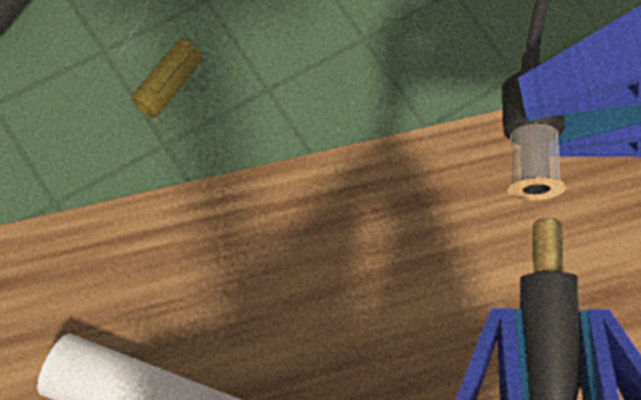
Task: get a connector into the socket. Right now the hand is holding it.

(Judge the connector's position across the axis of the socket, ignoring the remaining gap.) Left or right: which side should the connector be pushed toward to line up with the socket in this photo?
left
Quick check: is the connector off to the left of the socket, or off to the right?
It's off to the right.
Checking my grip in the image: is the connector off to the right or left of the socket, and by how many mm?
Right, 1.8 mm
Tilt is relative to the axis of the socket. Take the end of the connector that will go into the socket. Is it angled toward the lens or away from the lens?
Toward the lens
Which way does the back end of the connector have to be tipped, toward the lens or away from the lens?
Toward the lens
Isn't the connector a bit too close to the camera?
Yes
